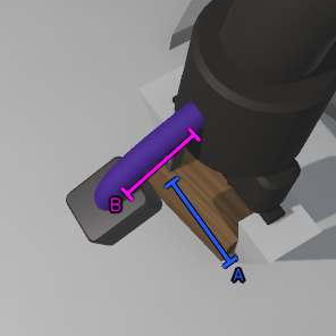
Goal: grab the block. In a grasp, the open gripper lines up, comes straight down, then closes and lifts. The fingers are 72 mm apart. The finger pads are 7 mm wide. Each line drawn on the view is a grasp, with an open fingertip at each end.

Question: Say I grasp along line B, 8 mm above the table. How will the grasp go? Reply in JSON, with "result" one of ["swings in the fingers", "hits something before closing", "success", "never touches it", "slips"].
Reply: {"result": "success"}
